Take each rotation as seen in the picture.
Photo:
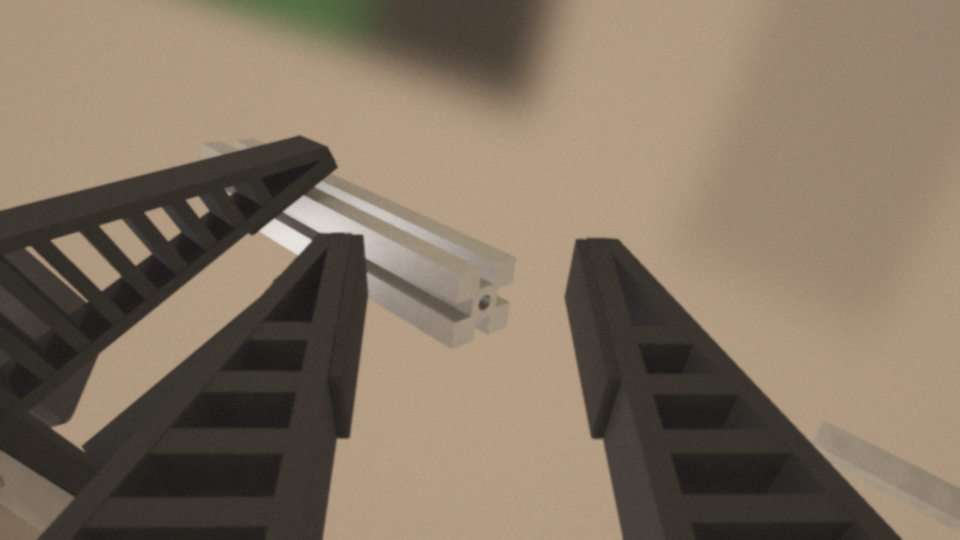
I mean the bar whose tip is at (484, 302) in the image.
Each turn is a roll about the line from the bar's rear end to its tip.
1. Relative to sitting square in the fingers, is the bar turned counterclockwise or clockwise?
clockwise

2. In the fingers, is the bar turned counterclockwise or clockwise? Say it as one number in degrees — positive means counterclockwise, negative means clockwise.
-30
